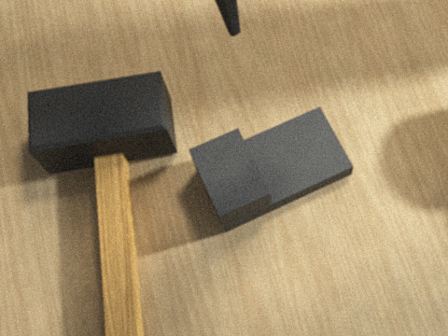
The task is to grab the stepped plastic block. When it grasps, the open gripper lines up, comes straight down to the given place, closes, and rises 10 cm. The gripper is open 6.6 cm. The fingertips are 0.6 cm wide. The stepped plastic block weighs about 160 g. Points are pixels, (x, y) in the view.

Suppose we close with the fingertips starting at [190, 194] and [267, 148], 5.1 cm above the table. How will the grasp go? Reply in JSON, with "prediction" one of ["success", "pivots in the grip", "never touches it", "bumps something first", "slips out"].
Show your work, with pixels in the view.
Way in: clear.
Between the pads: nothing. They close 0.8 cm short of it.
Answer: {"prediction": "never touches it"}
